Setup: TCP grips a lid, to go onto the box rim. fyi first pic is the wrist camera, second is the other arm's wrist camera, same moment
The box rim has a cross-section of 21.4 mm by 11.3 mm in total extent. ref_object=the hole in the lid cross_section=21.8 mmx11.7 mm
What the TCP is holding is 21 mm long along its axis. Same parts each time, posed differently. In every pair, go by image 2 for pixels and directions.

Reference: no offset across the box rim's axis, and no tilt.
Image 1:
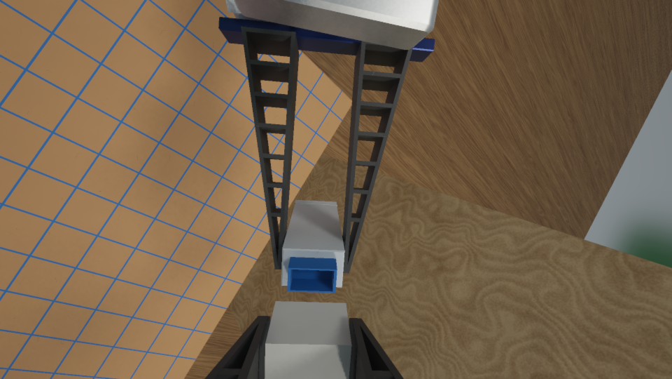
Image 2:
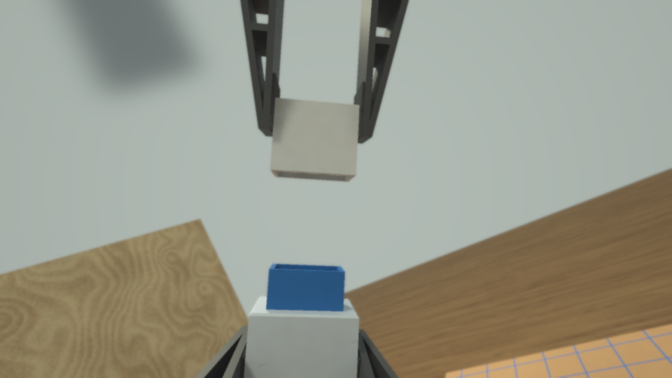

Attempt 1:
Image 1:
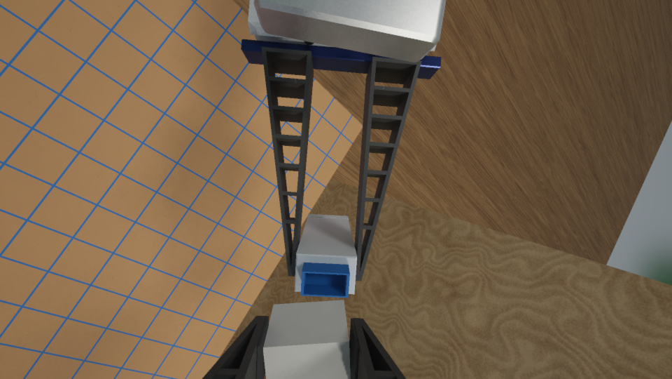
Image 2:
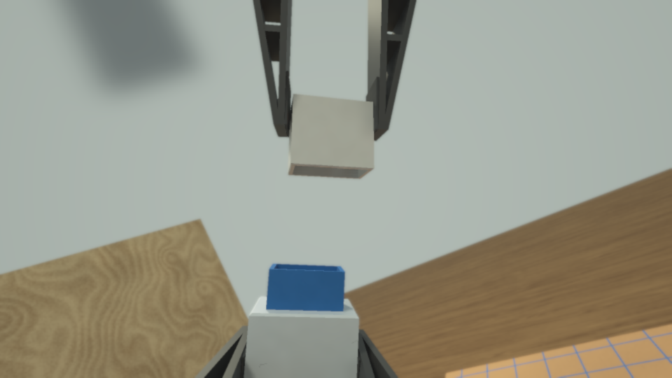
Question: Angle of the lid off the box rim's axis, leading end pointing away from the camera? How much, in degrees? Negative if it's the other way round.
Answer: -5

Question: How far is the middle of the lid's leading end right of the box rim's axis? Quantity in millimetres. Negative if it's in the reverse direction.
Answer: 4.9

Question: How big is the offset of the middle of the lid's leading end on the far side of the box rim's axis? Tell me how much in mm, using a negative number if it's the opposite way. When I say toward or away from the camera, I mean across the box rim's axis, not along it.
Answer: 0.1

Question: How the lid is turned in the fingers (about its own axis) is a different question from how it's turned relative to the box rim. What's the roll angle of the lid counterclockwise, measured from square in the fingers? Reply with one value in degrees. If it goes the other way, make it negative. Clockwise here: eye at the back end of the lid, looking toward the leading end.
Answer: 6
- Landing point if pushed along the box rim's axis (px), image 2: (323, 268)
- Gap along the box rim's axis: 29.0 mm

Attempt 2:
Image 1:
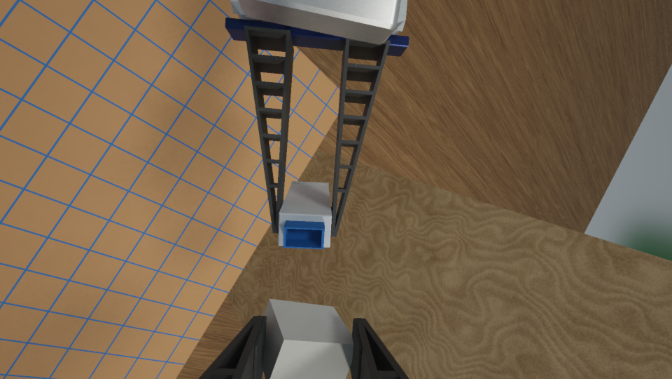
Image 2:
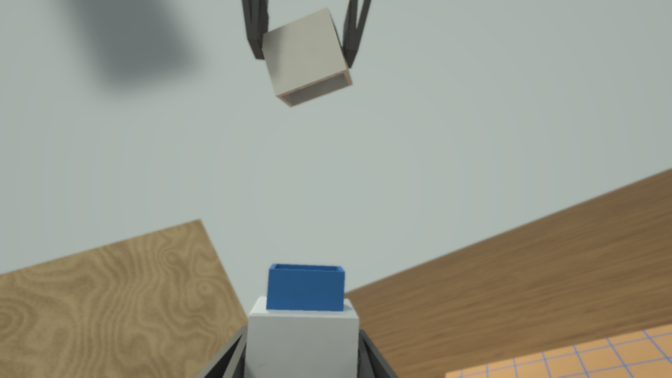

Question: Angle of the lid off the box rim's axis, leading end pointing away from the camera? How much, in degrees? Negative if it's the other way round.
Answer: 1

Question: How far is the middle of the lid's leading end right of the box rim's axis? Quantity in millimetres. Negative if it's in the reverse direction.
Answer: -0.6

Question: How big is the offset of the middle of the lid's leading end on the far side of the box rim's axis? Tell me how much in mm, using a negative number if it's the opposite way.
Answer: 7.5

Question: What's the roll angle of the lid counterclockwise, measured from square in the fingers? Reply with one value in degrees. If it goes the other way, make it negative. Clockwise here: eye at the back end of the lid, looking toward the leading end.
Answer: -17
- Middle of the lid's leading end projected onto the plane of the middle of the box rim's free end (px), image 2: (305, 263)
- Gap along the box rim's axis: 57.9 mm

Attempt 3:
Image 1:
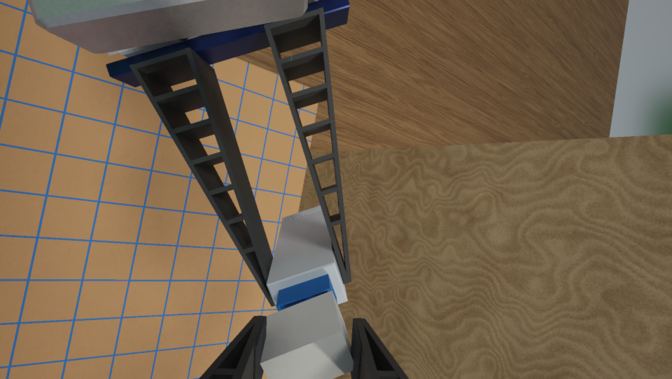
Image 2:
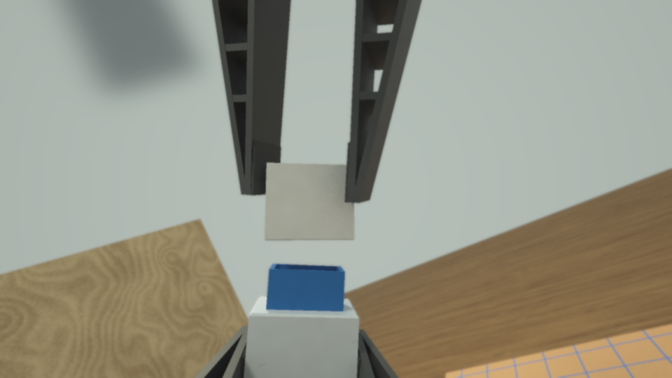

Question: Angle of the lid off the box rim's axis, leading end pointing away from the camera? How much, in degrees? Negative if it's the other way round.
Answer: -2

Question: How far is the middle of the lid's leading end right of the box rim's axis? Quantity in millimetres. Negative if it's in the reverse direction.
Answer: 0.1

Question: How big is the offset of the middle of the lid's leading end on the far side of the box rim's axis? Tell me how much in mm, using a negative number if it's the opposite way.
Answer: -1.9

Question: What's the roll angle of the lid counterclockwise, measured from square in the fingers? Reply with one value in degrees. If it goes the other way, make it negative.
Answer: 22
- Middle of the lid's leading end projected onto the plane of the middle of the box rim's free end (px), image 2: (307, 268)
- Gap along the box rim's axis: 8.3 mm
